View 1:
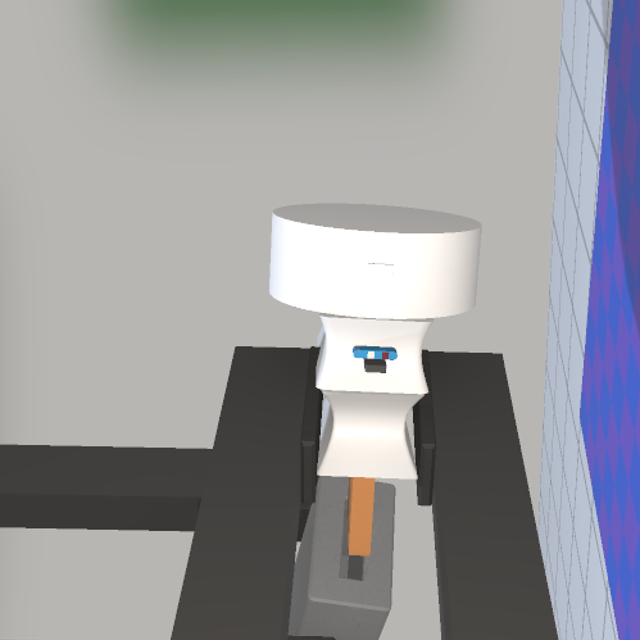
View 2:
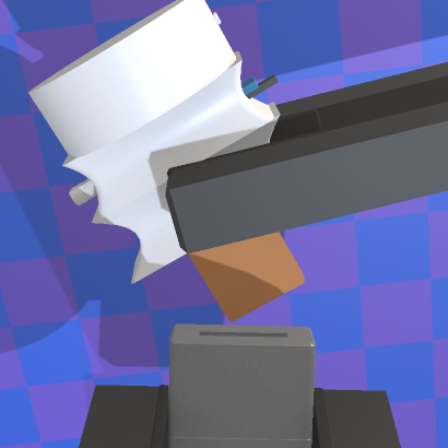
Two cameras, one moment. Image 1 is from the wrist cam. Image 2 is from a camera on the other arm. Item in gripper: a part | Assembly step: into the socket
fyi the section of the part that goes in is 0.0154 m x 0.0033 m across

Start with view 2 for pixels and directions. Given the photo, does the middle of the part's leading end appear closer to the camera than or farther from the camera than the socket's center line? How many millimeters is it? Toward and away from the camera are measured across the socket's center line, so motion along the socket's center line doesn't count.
Closer, 0.3 mm
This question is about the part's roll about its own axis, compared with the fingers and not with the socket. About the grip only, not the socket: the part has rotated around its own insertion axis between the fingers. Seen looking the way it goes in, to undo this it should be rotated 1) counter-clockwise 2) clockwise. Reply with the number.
2
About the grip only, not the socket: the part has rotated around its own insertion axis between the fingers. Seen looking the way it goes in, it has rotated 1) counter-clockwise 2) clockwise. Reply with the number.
1
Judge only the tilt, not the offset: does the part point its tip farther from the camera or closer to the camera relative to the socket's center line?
Farther
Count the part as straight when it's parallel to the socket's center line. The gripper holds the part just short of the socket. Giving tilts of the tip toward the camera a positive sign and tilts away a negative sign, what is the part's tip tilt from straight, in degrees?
-10°
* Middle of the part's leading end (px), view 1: (357, 536)
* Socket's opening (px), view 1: (354, 537)
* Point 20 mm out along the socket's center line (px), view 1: (379, 462)
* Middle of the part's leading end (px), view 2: (267, 299)
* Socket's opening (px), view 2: (242, 333)
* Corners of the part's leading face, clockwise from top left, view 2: (231, 315), (302, 277), (304, 282), (232, 322)
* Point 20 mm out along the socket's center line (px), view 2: (245, 223)
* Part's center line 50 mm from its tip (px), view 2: (117, 47)
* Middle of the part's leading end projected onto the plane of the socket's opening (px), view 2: (266, 334)
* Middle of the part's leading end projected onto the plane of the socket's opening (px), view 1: (350, 559)
